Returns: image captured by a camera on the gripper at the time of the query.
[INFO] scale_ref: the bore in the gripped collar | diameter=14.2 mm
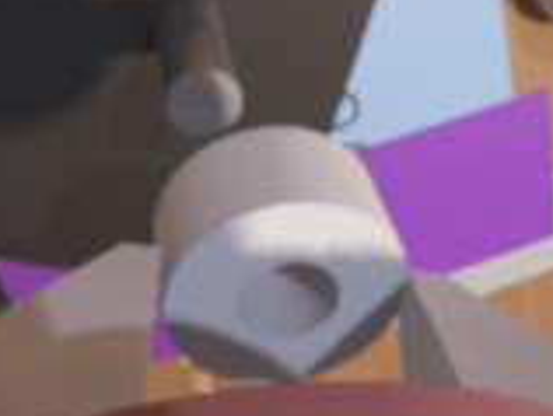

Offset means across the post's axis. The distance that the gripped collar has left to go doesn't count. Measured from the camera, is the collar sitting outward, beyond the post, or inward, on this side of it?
Outward
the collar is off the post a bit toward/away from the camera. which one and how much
away, 4 mm
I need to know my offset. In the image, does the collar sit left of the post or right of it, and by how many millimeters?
Right of it, 5 mm
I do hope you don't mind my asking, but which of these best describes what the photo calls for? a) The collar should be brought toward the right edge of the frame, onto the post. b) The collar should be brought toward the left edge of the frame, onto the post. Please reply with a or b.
b
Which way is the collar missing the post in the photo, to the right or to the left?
It's missing it to the right.
